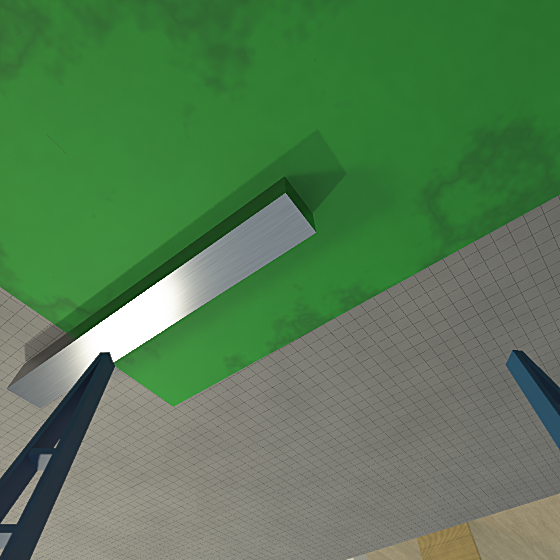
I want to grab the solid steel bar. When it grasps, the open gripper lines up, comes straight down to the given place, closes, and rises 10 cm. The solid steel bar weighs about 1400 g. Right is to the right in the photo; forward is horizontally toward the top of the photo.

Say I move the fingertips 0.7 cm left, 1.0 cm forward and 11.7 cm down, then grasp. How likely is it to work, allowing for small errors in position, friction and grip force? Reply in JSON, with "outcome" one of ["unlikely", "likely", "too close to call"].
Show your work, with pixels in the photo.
Open fingertips: (173, 174) and (389, 174)
Their height above the table: 2.2 cm
Way in: clear.
Between the pads: nothing. They close 0.6 cm to the side of it.
Answer: {"outcome": "unlikely"}
